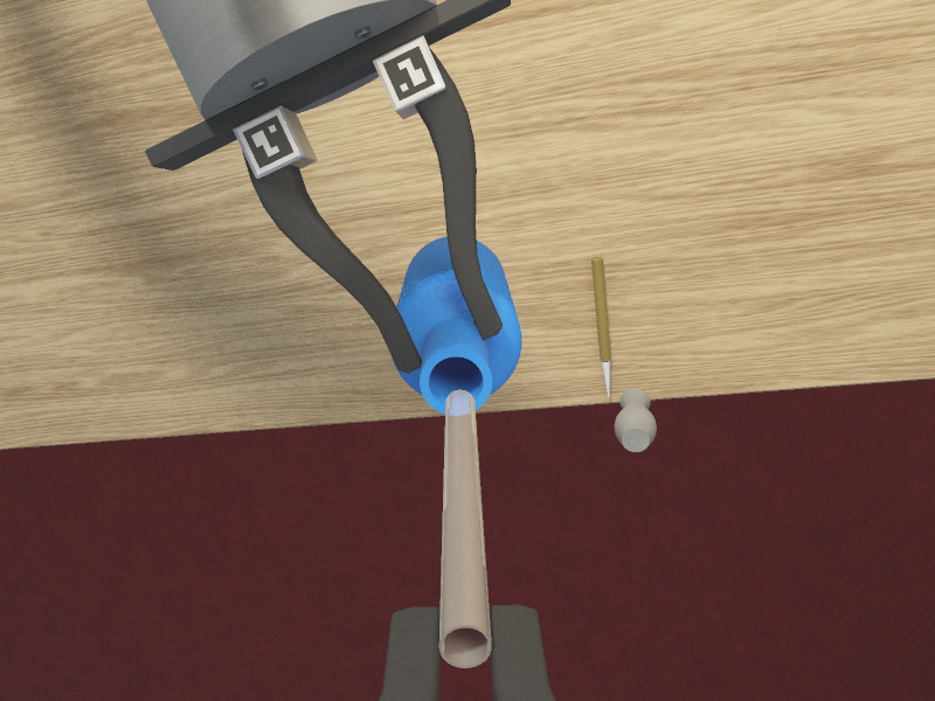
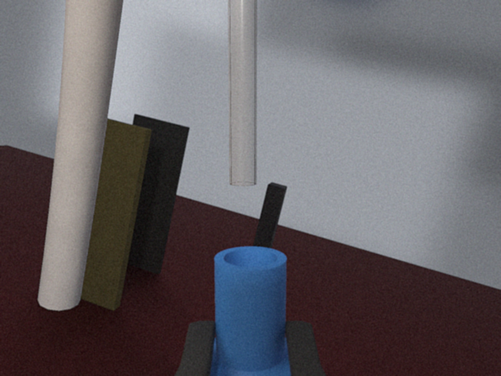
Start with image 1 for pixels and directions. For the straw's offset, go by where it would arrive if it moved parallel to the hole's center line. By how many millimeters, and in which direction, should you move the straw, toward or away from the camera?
2.9 mm away from the camera
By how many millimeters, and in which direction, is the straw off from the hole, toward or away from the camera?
2.9 mm toward the camera
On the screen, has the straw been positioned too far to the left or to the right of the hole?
It has been positioned too far to the right.
